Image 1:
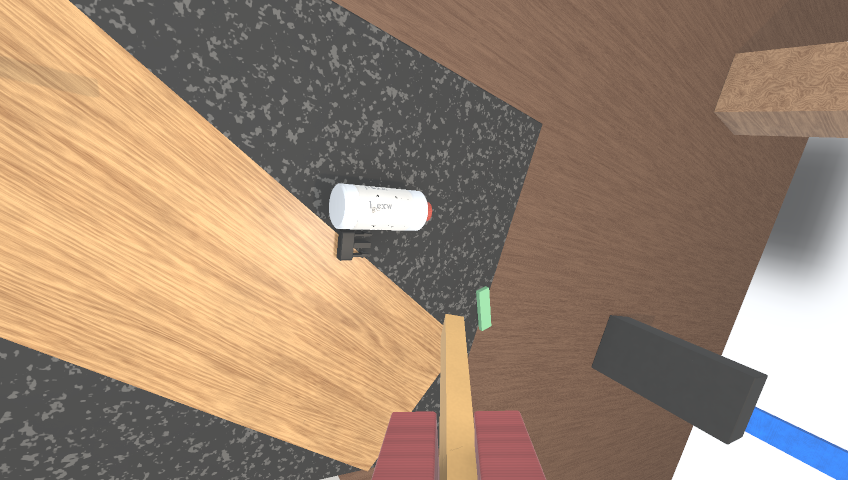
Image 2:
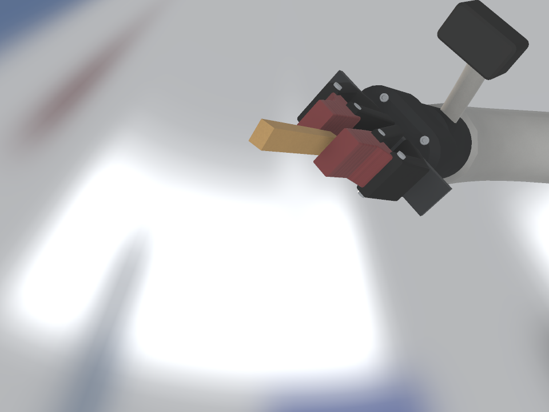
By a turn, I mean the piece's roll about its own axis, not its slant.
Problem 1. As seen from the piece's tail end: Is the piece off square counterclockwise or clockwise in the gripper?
clockwise

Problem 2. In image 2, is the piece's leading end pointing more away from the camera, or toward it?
toward

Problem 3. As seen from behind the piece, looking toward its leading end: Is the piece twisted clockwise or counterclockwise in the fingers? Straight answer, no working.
clockwise
